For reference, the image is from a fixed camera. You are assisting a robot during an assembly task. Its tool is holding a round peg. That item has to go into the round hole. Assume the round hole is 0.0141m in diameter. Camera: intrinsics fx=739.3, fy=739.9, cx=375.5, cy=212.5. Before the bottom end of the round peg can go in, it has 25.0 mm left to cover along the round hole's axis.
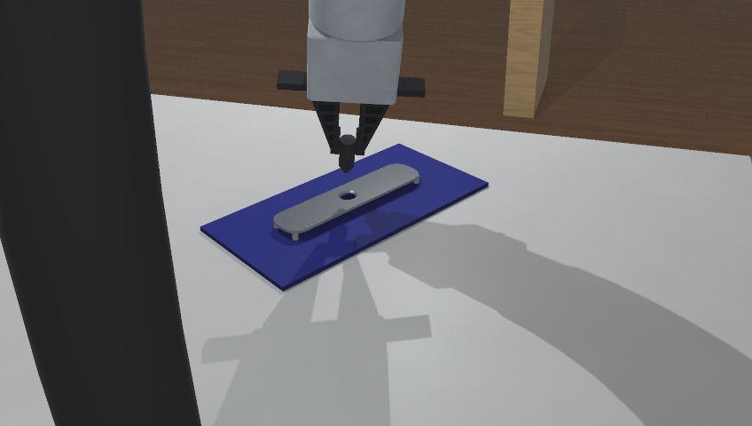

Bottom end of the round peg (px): (345, 171)
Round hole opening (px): (347, 194)
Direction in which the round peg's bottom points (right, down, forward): [-0.08, 0.68, 0.73]
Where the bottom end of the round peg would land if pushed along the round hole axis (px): (347, 196)
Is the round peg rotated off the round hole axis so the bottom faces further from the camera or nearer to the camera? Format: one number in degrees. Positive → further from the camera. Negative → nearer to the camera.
17
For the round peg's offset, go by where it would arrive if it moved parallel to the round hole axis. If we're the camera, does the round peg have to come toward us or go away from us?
away from us
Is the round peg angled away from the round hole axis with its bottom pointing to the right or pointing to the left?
Left
